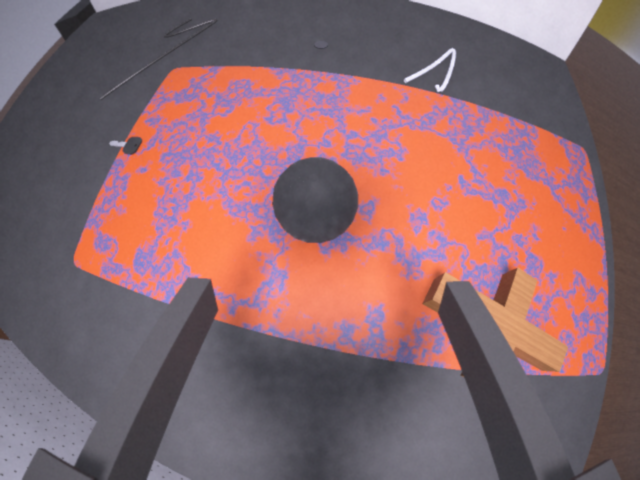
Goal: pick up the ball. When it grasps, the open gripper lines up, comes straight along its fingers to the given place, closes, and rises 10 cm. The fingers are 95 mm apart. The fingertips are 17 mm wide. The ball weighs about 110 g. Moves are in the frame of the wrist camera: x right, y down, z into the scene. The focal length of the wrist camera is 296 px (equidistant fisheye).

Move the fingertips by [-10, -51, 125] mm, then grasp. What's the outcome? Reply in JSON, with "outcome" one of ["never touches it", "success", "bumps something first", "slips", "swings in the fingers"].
{"outcome": "success"}

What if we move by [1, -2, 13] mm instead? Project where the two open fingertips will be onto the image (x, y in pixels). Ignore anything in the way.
[227, 283] and [432, 286]

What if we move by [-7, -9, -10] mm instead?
[190, 274] and [434, 278]

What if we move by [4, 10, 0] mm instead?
[226, 316] and [448, 318]

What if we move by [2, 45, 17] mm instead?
[236, 373] and [423, 375]
